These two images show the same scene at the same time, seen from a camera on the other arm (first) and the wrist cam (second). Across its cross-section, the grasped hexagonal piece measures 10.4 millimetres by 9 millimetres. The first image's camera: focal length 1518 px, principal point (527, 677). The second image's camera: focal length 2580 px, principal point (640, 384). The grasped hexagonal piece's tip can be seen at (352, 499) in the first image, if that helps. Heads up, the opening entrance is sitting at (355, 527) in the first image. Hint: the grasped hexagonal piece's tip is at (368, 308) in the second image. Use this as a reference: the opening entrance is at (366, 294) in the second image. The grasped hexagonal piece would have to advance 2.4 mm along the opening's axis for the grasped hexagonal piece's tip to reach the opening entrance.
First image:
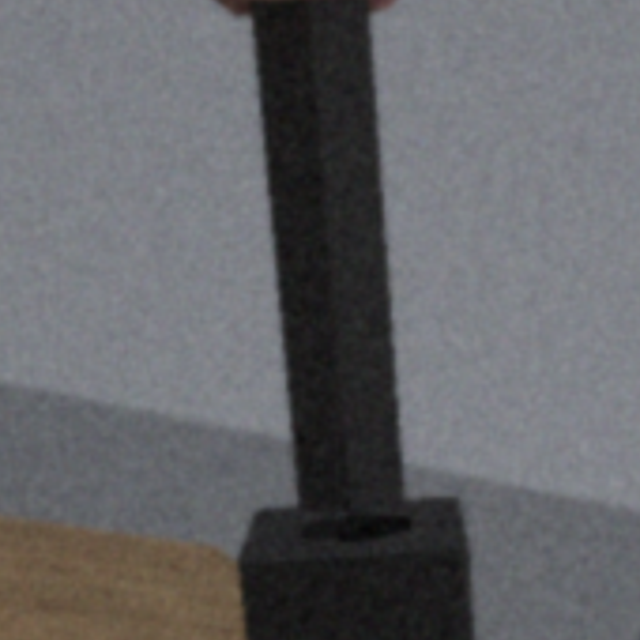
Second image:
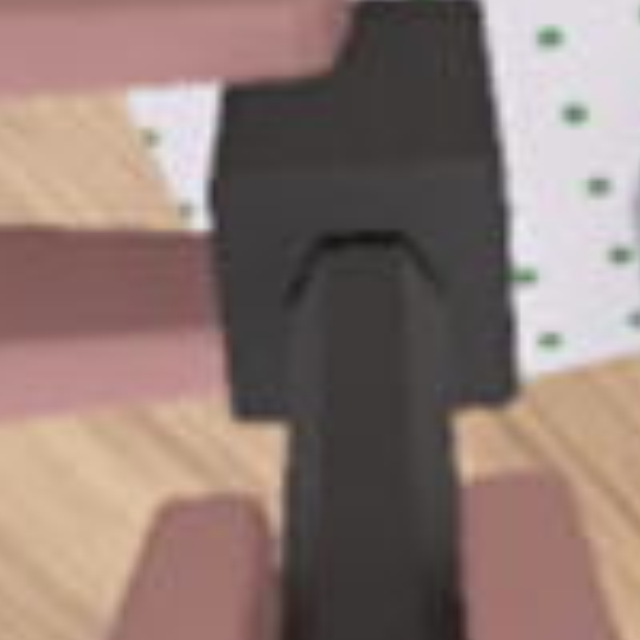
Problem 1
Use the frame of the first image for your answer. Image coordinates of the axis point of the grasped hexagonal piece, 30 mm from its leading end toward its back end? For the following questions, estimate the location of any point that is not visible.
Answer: (321, 128)

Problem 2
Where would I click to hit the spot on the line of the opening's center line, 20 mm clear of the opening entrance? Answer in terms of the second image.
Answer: (367, 429)

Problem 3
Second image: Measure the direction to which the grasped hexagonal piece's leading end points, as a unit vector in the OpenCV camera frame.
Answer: [-0.10, -0.44, 0.89]

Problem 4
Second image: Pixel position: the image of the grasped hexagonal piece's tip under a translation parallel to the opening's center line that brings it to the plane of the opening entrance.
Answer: (368, 293)

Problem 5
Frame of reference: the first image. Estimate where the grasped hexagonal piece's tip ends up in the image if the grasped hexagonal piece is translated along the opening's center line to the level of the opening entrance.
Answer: (354, 527)
